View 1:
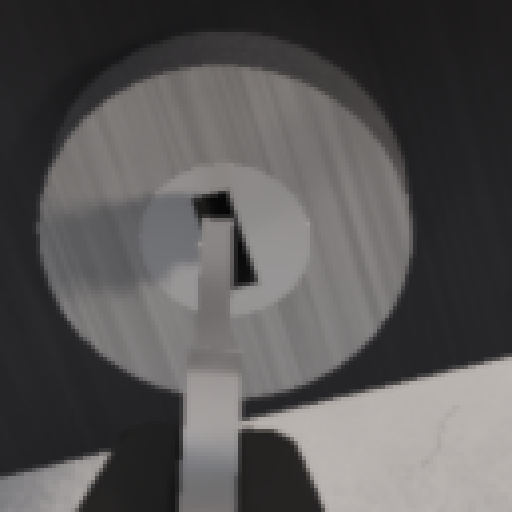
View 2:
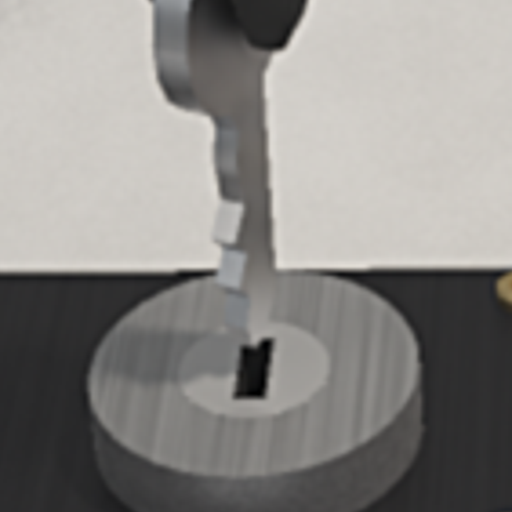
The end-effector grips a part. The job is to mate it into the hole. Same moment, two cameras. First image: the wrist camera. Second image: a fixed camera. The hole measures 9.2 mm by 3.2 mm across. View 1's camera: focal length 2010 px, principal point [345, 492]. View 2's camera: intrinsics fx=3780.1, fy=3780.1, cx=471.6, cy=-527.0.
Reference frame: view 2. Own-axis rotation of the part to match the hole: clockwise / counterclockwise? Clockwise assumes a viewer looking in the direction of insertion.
counterclockwise

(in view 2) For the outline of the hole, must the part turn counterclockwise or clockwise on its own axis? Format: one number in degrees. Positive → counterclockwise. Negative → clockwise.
20

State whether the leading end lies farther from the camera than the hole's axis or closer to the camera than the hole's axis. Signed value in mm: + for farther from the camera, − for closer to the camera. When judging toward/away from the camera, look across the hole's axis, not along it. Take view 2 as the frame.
1.0

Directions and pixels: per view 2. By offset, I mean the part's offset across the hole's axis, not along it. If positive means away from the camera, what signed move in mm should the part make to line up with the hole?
-1.0 mm

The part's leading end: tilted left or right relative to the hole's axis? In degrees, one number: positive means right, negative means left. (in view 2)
-1

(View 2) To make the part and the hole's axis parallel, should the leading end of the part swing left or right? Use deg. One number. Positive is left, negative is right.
-1

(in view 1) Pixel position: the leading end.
[215, 248]

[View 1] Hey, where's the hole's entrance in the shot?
[225, 240]

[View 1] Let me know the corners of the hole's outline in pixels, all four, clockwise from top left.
[190, 198], [227, 188], [259, 282], [222, 291]

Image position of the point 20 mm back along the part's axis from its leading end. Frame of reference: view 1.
[210, 373]

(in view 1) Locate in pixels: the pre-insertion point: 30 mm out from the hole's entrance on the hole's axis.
[213, 435]

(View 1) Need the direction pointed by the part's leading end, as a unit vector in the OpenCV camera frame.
[-0.03, -0.57, 0.82]

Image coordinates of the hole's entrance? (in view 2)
[254, 368]

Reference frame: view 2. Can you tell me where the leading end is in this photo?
[248, 336]

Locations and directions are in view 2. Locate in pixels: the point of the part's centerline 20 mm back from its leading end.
[237, 161]

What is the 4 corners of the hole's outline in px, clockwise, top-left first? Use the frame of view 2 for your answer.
[241, 338], [275, 338], [266, 399], [232, 399]

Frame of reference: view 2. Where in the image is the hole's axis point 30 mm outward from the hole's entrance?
[232, 104]

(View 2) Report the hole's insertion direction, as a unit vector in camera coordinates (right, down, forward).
[0.04, 0.91, 0.41]

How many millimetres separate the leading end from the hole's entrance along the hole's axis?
3.0 mm

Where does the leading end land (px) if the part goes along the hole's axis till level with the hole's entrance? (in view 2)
[250, 362]

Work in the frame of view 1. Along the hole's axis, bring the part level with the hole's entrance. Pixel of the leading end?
[217, 232]

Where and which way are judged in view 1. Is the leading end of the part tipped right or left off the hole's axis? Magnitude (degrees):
1° left
